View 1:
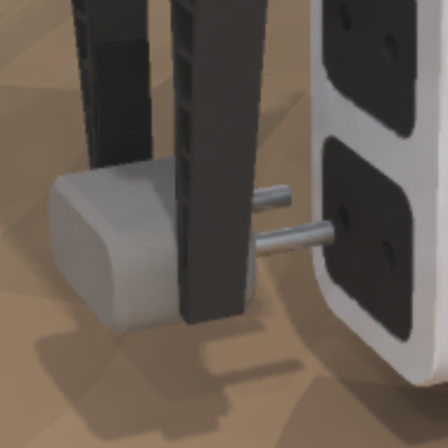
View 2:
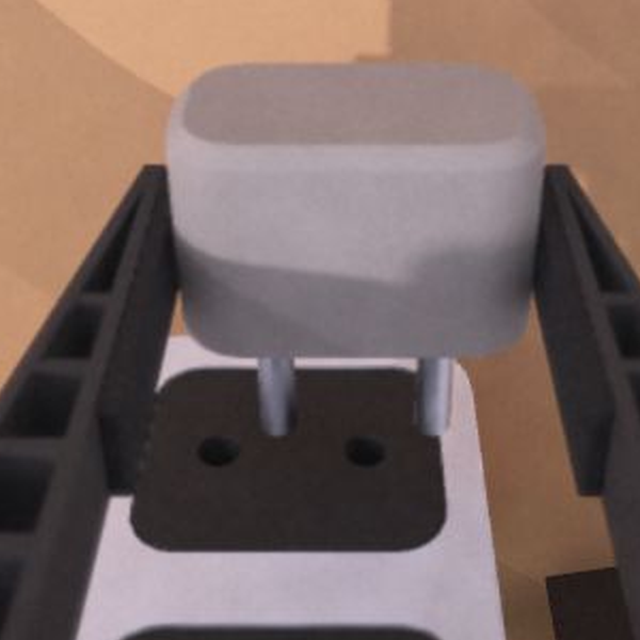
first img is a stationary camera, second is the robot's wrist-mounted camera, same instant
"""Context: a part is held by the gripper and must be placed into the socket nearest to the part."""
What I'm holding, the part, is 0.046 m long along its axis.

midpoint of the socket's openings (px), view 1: (365, 237)
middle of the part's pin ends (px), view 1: (310, 212)
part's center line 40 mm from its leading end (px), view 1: (111, 249)
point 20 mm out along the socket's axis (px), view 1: (267, 255)
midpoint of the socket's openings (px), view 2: (292, 449)
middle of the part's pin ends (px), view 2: (355, 425)
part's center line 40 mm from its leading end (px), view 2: (355, 150)
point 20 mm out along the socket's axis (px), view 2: (287, 330)
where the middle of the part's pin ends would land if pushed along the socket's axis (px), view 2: (355, 468)
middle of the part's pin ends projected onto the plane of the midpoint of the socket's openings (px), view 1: (346, 206)
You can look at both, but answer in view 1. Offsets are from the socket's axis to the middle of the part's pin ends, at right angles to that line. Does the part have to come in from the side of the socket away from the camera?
Yes
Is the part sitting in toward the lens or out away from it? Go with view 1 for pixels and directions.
out
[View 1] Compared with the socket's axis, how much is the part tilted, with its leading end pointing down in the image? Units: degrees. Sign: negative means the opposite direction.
0.0
